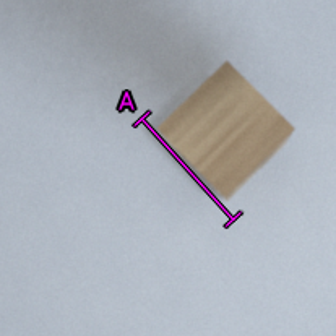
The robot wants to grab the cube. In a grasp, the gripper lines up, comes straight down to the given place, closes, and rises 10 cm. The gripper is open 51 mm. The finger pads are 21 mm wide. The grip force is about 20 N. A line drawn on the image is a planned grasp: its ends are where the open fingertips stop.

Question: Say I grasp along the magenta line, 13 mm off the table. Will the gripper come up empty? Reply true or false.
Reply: false
